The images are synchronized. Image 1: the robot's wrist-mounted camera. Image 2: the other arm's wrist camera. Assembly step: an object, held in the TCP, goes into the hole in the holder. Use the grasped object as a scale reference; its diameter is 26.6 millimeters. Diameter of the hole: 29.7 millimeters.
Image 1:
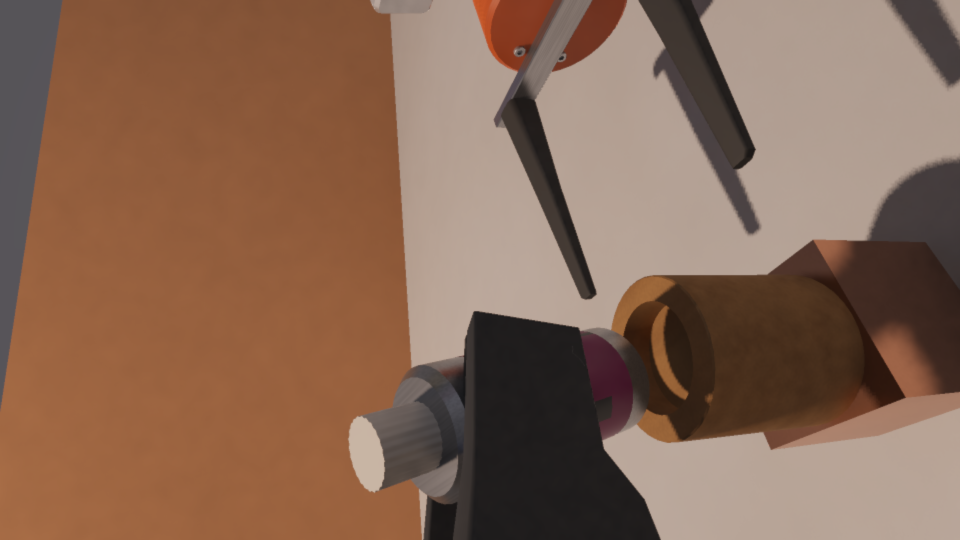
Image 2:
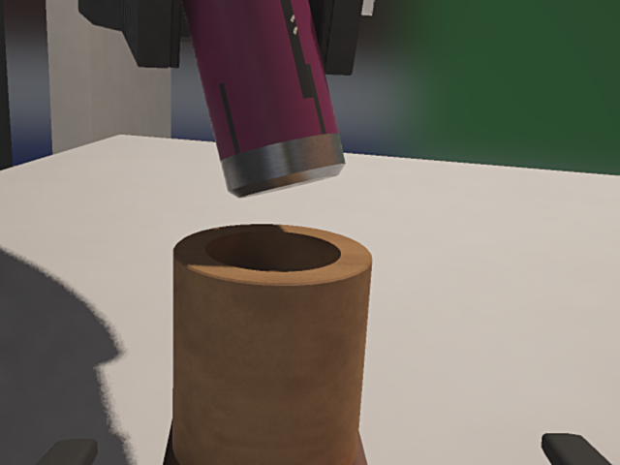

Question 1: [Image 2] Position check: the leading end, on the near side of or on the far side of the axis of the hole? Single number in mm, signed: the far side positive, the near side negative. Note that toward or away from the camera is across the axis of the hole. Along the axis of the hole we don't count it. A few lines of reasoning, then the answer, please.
Image 2: leading end at [288, 186], hole at [273, 249]
Image 1: leading end at [608, 377], hole at [654, 357]
Let g be the gap along the axis, d the offset away from image 2's camera, and s the offset to the right in image 2
s ≈ 2.8 mm
In image 2 it looks 13.9 mm out along the axis: 0.95 g + 0.3 d = 13.9
In image 1 it looks 4.5 mm across the axis (down is positive): 0.95 d + 0.33 s = 4.5
Solving: g = 13.4 mm, d = 3.8 mm
Answer: +3.8
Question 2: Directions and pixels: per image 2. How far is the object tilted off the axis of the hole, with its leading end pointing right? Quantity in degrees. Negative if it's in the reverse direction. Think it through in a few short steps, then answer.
Leading end at [288, 186]
30 mm back along its center line: [257, 52]
If it were straight, that would be at [295, 45]
The difference has a component of 38.5 px left
At about 4.71 px/mm, that's 38.5 / 4.71 = 8.2 mm
Its back end leans asin(8.2 / 30) = 16° that way, so its leading end points right
Answer: +16
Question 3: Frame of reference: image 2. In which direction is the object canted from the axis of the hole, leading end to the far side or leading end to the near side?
near side
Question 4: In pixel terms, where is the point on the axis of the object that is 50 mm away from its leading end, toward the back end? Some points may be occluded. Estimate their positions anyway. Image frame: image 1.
[453, 426]
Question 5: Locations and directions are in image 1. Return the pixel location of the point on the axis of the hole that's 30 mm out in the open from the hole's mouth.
[551, 363]
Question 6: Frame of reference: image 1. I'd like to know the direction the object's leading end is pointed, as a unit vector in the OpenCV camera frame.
[0.77, -0.07, 0.63]
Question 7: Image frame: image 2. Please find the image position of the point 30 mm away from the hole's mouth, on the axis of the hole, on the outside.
[279, 111]
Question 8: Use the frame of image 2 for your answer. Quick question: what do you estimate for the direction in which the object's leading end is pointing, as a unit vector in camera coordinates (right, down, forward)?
[0.23, 0.97, 0.04]
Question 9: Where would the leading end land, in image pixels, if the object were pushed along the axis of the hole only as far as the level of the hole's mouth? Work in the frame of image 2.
[286, 245]
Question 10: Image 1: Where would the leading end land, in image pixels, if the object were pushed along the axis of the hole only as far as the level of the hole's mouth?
[652, 374]
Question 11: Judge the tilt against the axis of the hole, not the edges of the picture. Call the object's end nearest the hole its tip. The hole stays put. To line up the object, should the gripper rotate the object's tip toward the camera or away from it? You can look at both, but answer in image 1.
Rotate the tip 20° toward the camera.
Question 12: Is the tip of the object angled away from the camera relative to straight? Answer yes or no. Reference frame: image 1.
yes
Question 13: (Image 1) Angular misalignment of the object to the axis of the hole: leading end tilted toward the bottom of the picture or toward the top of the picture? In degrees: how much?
up, 8°
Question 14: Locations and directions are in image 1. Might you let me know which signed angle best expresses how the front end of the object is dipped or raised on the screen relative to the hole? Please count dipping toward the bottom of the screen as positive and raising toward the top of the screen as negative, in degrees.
-8°
